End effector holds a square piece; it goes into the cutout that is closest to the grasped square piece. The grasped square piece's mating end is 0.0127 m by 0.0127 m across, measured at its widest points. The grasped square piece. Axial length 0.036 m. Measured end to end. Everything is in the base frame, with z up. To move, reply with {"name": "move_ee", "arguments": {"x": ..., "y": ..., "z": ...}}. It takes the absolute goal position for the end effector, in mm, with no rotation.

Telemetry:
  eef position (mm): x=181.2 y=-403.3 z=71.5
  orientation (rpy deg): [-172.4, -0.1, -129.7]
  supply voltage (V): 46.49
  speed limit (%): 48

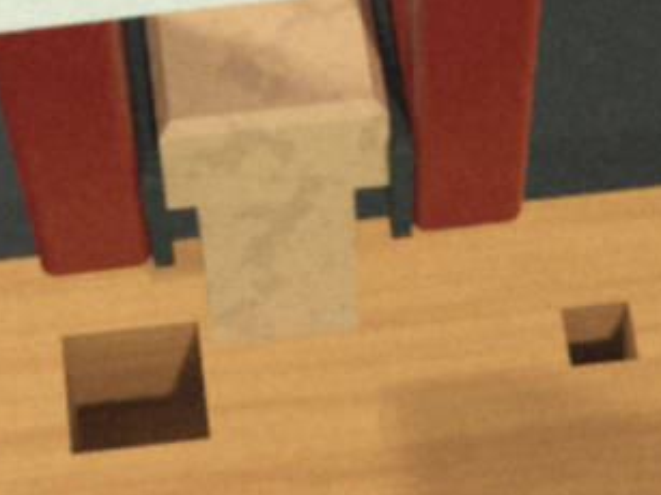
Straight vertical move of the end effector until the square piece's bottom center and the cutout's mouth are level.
{"name": "move_ee", "arguments": {"x": 181.2, "y": -403.3, "z": 52.4}}
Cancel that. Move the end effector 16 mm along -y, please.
{"name": "move_ee", "arguments": {"x": 181.2, "y": -419.3, "z": 71.5}}
